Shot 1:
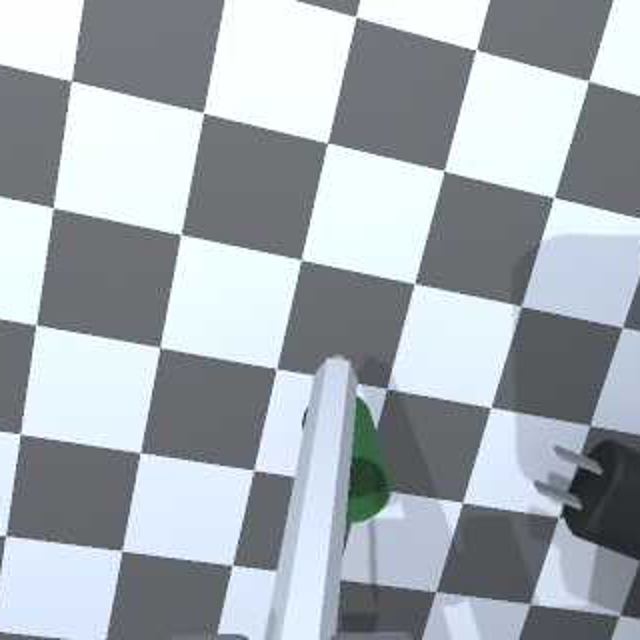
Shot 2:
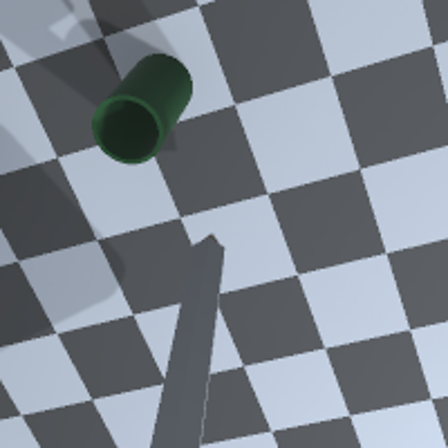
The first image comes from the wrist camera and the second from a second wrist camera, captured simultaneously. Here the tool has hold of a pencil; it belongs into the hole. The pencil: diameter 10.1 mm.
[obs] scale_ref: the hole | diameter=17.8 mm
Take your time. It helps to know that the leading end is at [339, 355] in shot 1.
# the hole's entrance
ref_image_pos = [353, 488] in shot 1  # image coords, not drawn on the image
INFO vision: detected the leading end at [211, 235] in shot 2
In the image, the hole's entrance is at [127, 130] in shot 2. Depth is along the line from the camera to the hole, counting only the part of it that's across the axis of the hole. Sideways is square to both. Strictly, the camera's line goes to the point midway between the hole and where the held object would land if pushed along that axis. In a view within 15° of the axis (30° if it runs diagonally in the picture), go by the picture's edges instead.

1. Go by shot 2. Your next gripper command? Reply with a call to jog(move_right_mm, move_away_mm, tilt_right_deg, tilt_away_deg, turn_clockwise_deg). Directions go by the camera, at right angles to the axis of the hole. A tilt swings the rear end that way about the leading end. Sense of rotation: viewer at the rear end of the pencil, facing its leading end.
jog(-35.2, -14.7, -3, 8, 0)
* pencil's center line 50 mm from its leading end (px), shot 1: [327, 443]
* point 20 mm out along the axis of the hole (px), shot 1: [362, 525]
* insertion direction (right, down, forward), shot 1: [-0.19, -0.38, 0.91]
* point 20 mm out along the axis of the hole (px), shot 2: [107, 156]
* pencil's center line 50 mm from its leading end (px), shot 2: [198, 311]
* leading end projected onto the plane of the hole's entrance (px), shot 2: [213, 230]
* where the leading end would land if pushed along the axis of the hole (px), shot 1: [338, 351]

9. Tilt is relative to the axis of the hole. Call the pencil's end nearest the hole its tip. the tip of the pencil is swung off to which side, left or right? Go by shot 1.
right
